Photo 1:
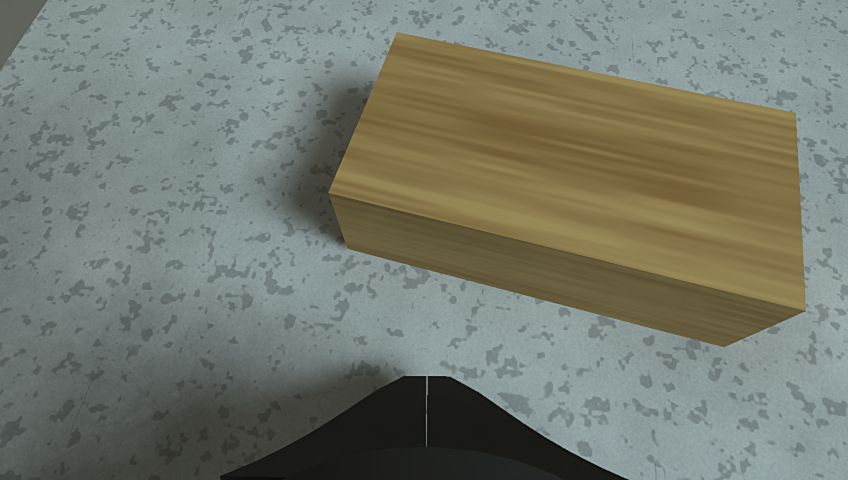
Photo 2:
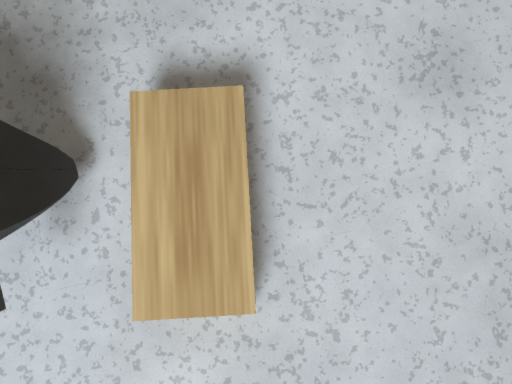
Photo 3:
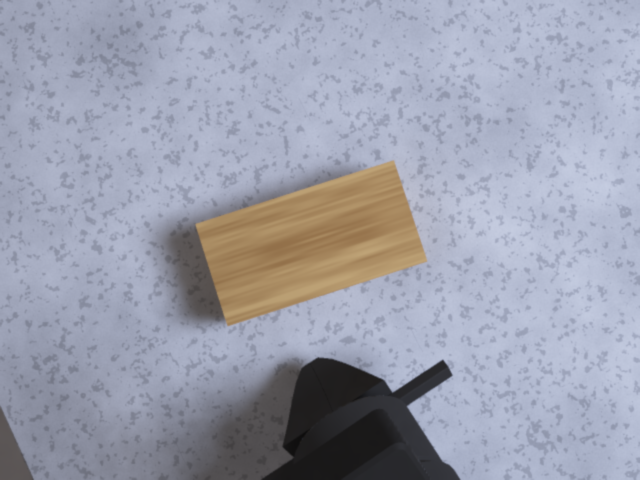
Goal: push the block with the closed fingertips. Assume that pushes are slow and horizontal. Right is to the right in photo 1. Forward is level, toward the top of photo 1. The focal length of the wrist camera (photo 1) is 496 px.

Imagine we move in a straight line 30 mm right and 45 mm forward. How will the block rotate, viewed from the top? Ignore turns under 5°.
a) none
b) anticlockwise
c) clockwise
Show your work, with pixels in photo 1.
The push goes from (426, 385) to (530, 222).
In photo 1, it goes mostly up.
The center of mass is at (556, 185).
The push's line passes through the center of mass.
Pushing up, through the center of mass, slides it with almost no turn.
Answer: a
